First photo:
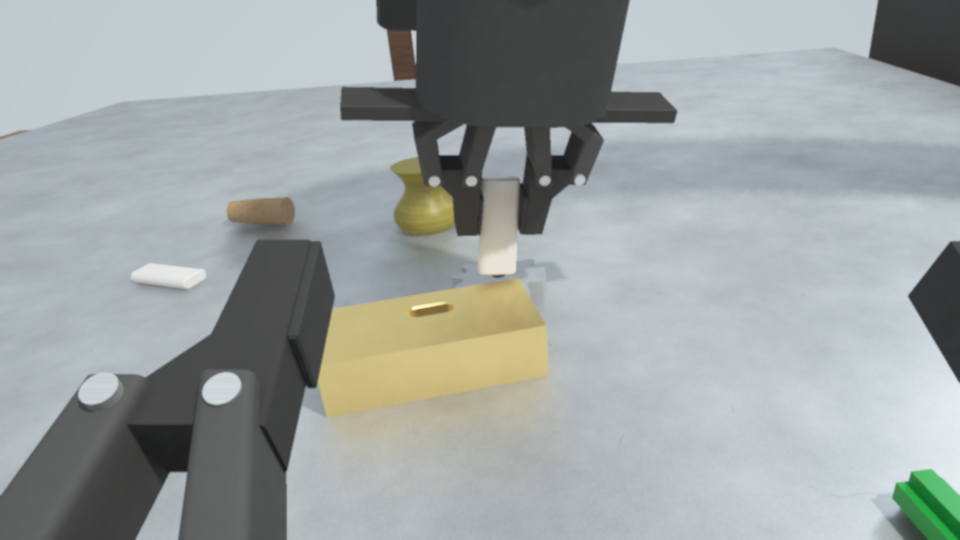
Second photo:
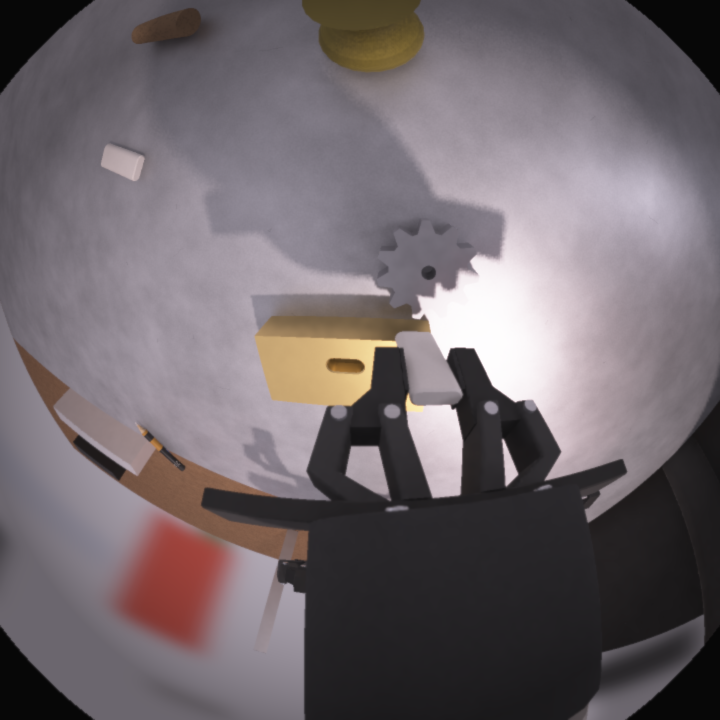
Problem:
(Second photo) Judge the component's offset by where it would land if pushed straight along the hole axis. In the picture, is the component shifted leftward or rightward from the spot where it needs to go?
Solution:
It's shifted rightward.
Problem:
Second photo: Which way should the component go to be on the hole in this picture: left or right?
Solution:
left
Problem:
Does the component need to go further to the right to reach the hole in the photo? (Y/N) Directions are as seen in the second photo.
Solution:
N
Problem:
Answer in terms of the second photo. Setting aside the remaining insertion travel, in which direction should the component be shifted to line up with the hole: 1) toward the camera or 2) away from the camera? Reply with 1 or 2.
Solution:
2
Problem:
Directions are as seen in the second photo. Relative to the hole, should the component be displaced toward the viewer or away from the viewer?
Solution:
Away from the viewer
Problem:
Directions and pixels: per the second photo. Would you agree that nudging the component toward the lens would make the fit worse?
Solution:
Yes
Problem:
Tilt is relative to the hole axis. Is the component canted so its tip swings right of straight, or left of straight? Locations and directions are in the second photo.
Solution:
Left
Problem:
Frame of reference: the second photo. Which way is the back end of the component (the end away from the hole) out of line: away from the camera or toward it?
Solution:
Toward it
